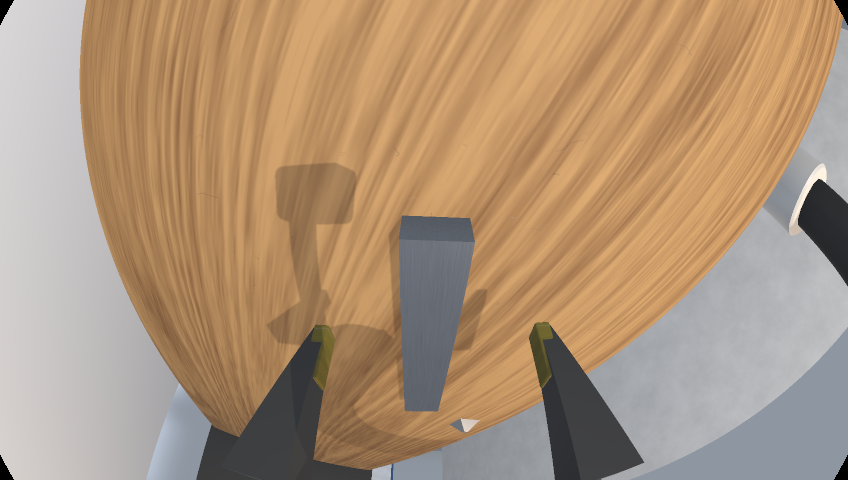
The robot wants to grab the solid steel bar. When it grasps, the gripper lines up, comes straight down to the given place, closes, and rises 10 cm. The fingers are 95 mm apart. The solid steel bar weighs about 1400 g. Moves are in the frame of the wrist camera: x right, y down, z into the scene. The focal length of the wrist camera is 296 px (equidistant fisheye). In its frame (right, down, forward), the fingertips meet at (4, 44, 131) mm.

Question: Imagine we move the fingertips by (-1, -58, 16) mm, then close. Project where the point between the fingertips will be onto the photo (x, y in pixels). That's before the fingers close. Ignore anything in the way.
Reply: (430, 212)

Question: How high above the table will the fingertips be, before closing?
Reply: 6 mm

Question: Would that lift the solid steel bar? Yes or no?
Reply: No

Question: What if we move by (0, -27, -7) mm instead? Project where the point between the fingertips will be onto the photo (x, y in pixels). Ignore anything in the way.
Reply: (432, 279)

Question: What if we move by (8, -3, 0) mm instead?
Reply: (448, 327)

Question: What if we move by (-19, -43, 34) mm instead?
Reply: (396, 241)

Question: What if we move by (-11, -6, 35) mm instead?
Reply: (411, 306)

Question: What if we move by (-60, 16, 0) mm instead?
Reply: (310, 360)

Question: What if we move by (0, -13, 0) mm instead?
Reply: (432, 307)

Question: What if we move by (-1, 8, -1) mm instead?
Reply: (430, 351)

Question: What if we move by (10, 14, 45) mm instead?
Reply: (445, 333)
